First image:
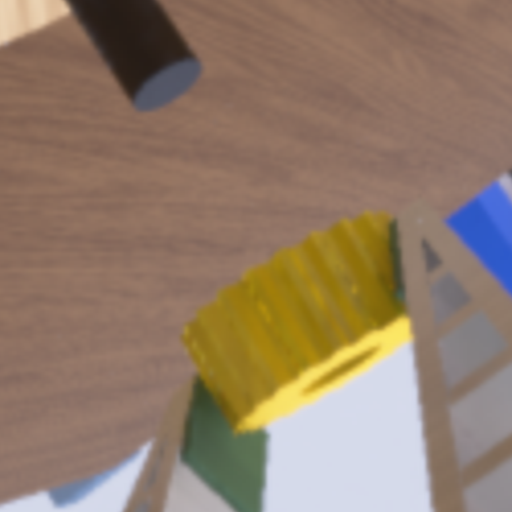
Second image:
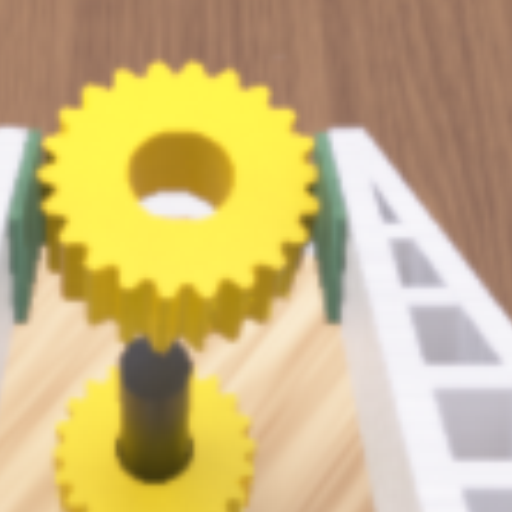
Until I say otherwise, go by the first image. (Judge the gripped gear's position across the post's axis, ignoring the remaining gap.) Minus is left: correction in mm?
1 mm

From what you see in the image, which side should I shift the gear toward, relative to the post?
The right

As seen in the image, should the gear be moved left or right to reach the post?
Right

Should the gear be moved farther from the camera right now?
No

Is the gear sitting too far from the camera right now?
Yes

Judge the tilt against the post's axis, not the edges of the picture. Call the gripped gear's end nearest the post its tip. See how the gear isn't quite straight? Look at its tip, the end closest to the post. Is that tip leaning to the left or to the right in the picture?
Right

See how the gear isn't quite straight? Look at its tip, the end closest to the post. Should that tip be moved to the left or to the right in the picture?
Left
